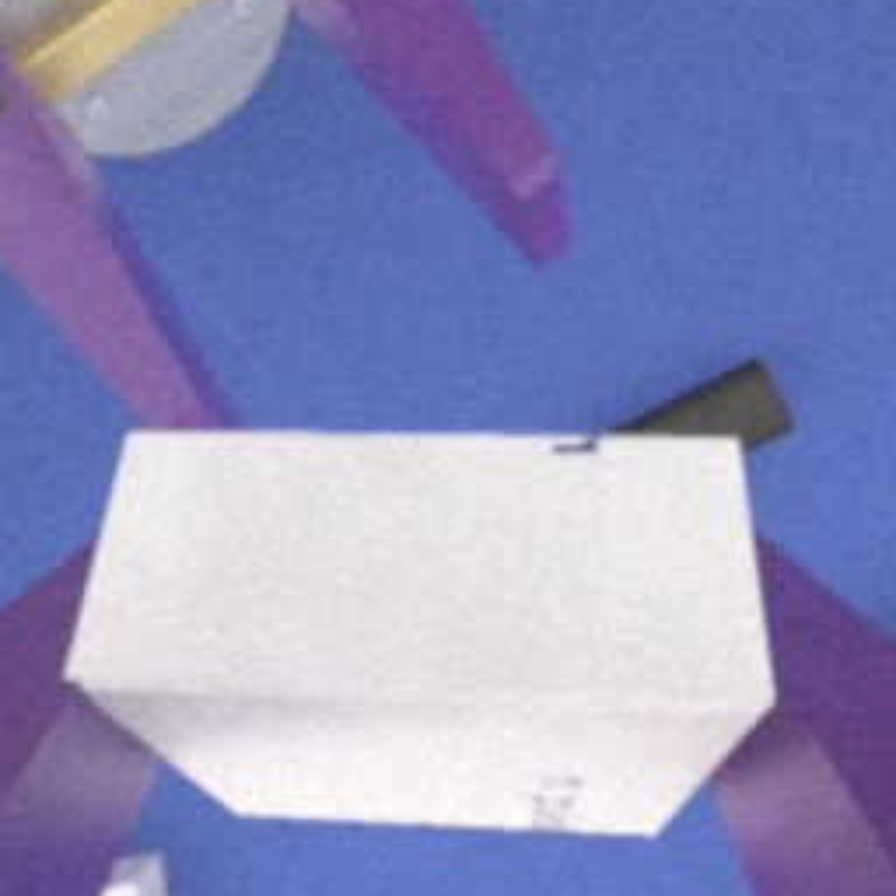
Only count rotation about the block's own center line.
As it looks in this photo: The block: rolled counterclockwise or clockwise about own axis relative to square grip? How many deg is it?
4° counterclockwise
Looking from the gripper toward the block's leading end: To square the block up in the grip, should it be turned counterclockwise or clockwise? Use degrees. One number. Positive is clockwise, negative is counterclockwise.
4
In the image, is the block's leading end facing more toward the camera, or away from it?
Away
